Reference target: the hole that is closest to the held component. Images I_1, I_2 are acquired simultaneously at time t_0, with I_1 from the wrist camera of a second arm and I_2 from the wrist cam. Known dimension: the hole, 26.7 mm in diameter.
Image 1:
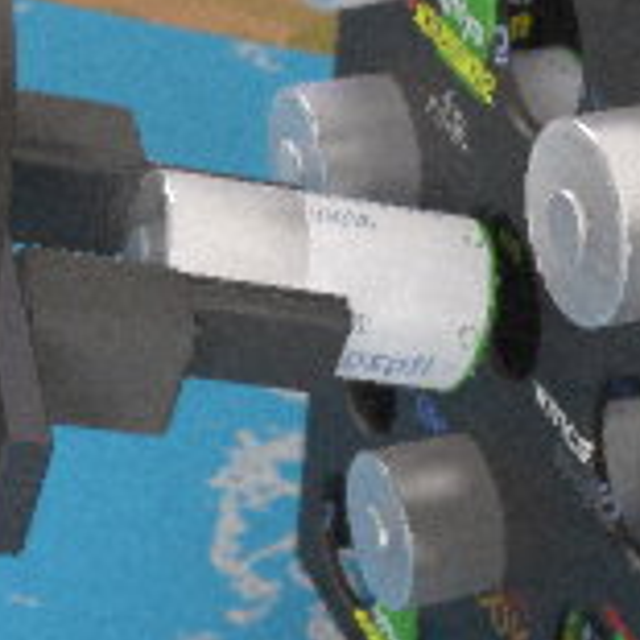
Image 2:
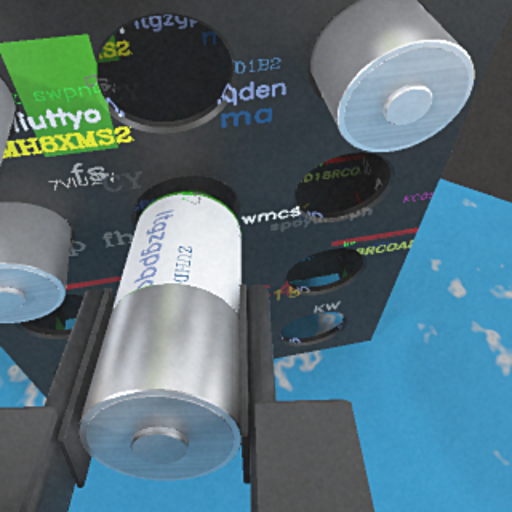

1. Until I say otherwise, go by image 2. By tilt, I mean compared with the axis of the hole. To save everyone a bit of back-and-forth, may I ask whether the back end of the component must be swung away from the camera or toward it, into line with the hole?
Away

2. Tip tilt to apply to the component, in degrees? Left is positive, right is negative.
+10°

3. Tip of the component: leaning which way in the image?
Right

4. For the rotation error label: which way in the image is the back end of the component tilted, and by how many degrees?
Left, 10°
